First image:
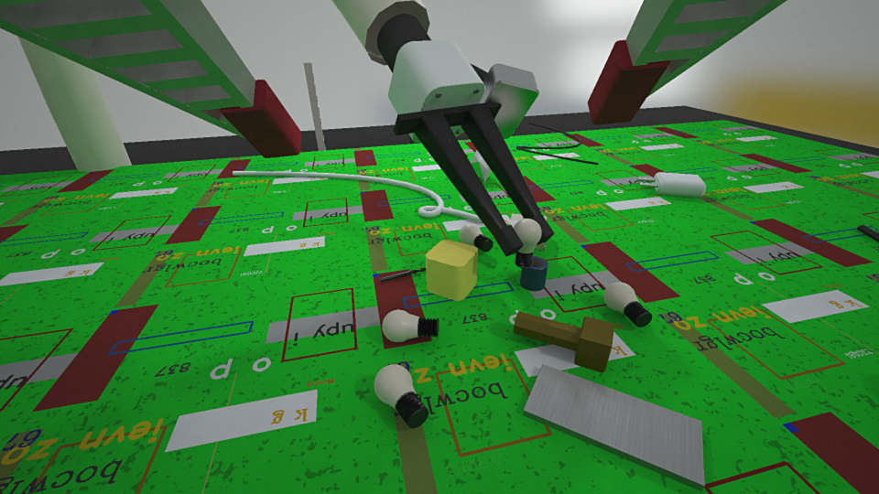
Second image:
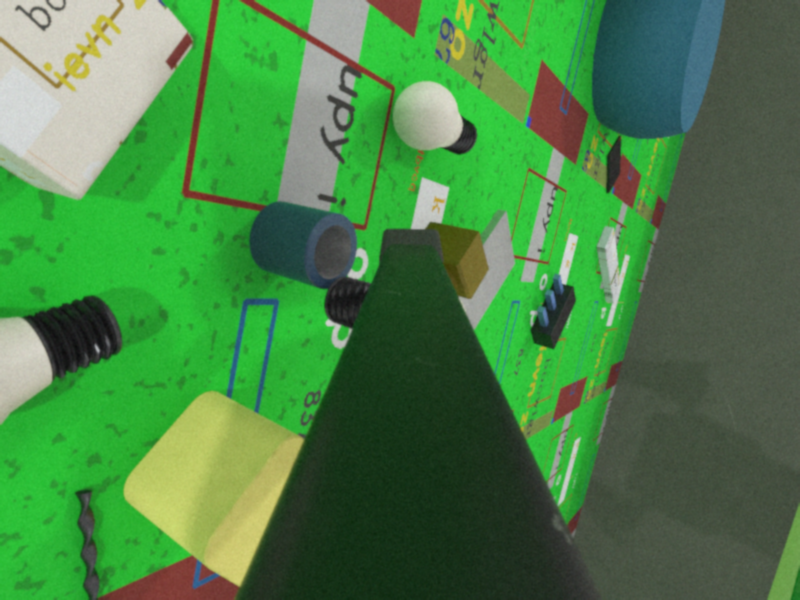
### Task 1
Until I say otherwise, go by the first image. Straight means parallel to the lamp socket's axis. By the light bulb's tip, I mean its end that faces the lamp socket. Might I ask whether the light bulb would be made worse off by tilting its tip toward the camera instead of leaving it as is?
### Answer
Yes

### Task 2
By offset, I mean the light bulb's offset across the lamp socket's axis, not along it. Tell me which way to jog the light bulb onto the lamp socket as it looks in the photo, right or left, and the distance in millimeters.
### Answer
Right, 8.2 millimeters

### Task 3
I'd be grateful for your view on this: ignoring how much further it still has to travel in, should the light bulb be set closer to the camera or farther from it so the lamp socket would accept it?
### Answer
farther
